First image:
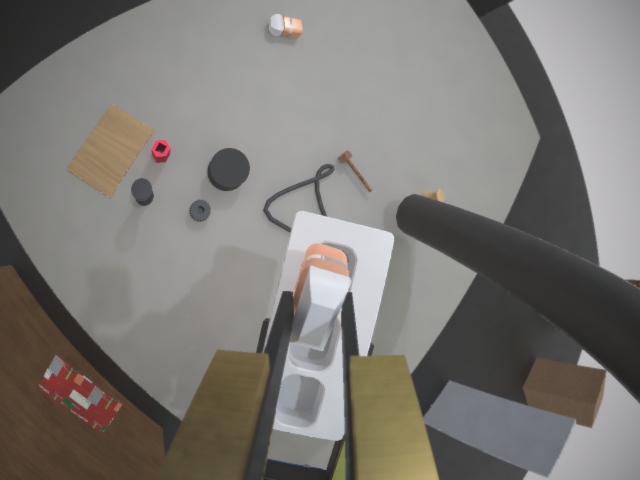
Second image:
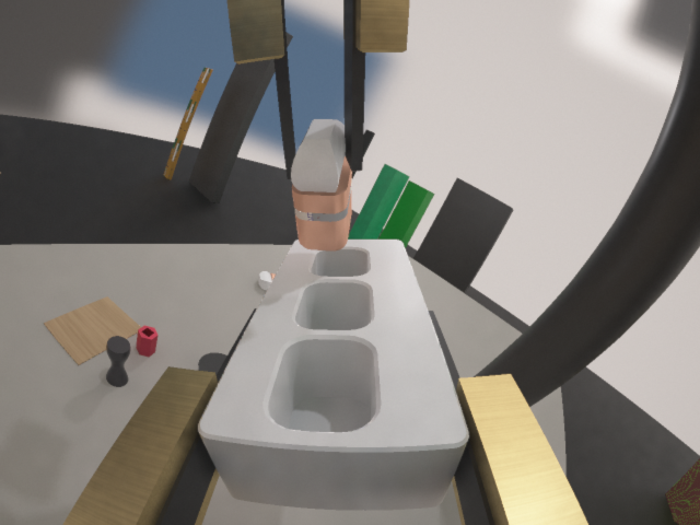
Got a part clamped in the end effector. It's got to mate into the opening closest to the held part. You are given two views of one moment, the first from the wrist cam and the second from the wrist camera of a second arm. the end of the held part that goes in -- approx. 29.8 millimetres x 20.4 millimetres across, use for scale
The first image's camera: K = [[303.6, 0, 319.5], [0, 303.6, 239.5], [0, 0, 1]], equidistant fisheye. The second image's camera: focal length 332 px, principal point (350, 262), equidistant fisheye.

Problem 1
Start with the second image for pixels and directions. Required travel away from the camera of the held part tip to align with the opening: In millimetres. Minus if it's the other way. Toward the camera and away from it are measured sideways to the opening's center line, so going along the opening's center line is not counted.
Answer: -1
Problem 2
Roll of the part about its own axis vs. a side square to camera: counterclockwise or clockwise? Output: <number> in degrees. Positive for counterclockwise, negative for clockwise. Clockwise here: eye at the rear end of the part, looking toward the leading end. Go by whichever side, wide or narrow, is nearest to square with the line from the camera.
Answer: -10.7
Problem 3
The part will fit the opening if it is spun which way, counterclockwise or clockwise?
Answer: counterclockwise
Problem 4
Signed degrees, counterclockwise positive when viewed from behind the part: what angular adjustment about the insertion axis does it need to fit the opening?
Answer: +4.0
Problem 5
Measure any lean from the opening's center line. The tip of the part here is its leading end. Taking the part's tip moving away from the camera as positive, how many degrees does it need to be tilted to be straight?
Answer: -24.6°
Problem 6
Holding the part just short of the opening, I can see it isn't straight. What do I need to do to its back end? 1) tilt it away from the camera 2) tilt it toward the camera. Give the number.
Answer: 1
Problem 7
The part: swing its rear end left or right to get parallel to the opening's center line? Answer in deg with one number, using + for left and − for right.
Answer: -0.9
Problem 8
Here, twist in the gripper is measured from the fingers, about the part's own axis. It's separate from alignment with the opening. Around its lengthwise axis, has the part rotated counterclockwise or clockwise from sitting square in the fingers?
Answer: clockwise
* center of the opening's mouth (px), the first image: (330, 274)
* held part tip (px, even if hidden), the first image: (320, 272)
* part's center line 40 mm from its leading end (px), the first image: (316, 316)
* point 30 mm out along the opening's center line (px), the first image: (335, 275)
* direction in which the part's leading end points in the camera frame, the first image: [0.04, -0.32, 0.95]
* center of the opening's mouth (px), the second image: (340, 260)
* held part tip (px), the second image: (326, 227)
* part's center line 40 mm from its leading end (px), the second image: (321, 144)
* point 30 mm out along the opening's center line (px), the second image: (339, 193)
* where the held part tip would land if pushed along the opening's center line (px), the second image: (327, 259)
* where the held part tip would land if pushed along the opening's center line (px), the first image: (319, 272)
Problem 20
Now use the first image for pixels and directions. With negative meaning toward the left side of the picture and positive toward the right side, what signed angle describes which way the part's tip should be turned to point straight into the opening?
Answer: -4.6°
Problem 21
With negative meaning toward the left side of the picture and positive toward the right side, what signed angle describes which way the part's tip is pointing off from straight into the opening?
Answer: +4.6°
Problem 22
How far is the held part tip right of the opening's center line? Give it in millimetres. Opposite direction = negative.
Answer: -6
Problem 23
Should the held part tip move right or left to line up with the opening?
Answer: right
